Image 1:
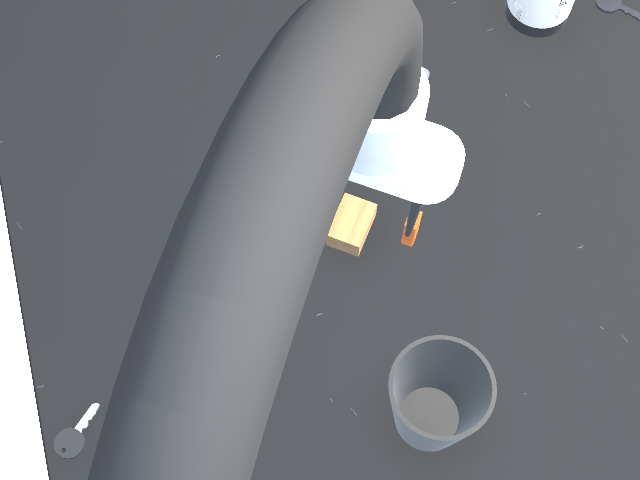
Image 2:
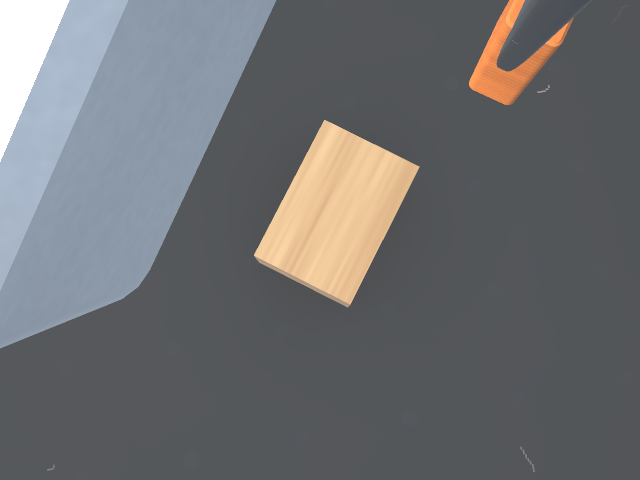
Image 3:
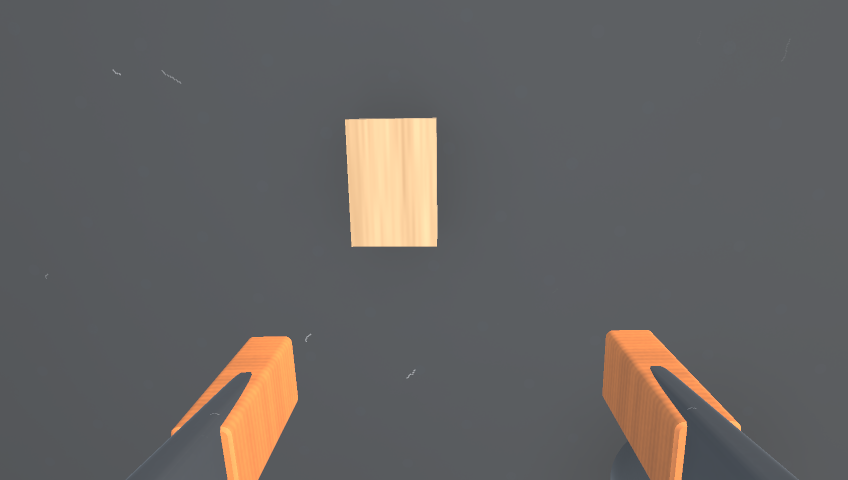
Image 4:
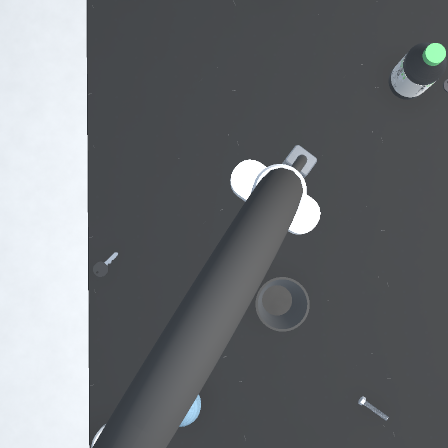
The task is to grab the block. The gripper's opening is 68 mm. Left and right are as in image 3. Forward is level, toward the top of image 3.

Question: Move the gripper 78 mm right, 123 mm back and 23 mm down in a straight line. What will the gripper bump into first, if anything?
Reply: The cup
